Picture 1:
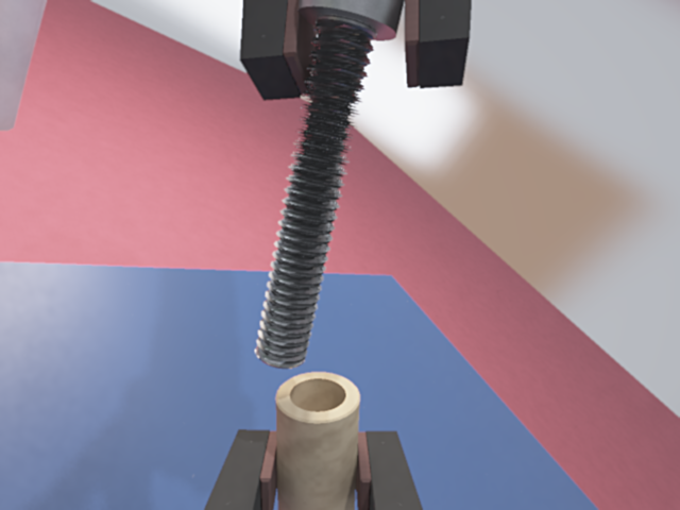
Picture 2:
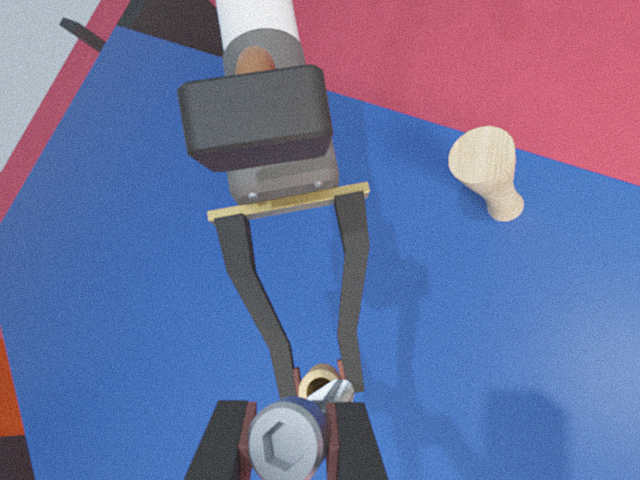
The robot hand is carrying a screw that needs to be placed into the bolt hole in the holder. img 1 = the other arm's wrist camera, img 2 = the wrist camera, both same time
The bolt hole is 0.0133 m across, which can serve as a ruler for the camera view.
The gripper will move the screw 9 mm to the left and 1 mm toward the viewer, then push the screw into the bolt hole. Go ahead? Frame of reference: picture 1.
Not yet. That move goes the wrong way. Swing the screw's tail end 11° to the left, pivoting on its tip. Move the screw 9 mm to the right and 1 mm toward the viewer. Then guide it straight in.
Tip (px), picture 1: (280, 355)
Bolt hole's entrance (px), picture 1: (318, 394)
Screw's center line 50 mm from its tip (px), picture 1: (325, 135)
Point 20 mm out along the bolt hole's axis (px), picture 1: (319, 315)
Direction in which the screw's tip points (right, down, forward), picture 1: [-0.22, 0.94, 0.28]
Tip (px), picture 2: (340, 393)
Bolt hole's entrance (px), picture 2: (320, 392)
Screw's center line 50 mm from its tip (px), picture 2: (313, 418)
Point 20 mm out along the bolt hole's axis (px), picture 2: (319, 399)
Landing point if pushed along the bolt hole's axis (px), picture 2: (340, 390)
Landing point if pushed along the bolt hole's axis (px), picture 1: (281, 391)
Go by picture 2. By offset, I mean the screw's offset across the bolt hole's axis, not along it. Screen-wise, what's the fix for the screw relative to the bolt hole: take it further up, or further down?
Take it further down on the screen.
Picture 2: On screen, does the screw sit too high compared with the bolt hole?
Yes
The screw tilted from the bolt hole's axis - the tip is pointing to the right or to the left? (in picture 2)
Right
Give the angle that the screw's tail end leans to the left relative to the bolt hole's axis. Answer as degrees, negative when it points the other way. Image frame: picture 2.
11
